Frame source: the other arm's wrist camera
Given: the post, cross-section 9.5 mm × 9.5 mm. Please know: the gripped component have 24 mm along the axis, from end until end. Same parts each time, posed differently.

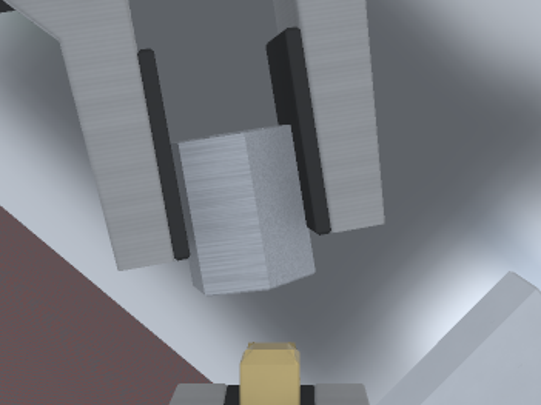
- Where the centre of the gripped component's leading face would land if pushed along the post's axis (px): x=253, y=346

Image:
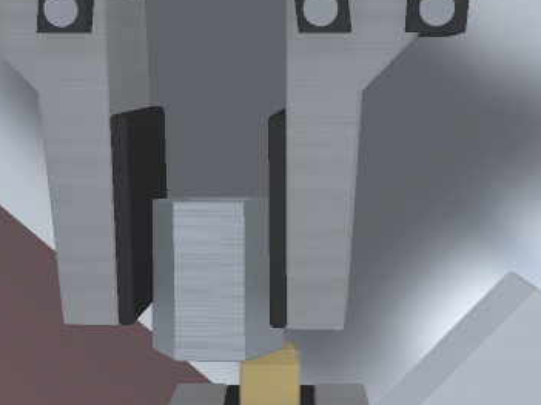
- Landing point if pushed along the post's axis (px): x=217, y=350

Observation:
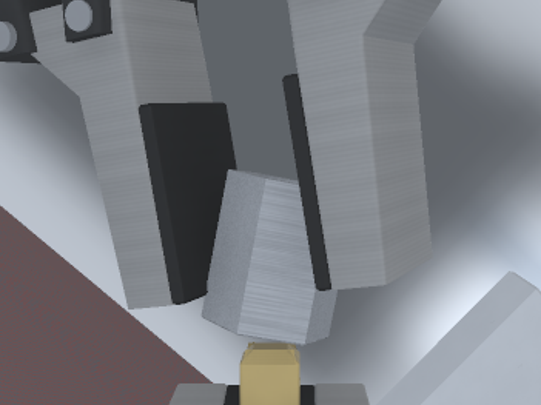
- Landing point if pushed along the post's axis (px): x=265, y=348

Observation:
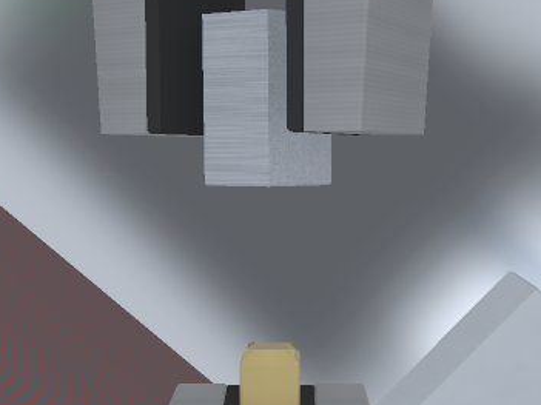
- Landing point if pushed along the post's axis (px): x=268, y=361

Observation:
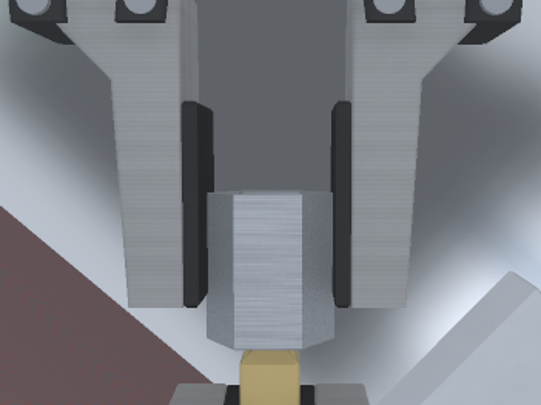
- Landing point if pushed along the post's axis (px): x=270, y=346

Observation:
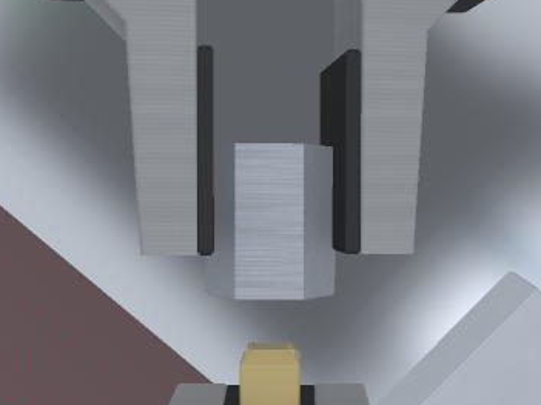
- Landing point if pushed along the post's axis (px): x=270, y=346

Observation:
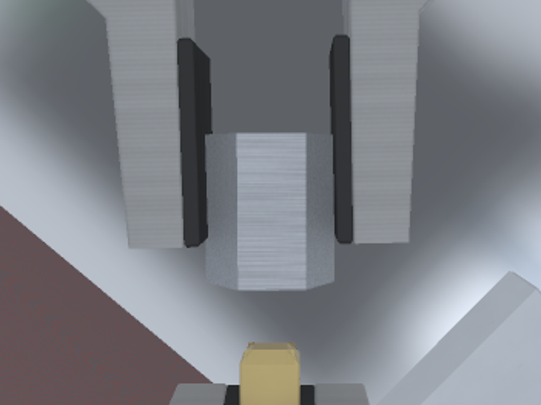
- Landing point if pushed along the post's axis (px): x=270, y=345
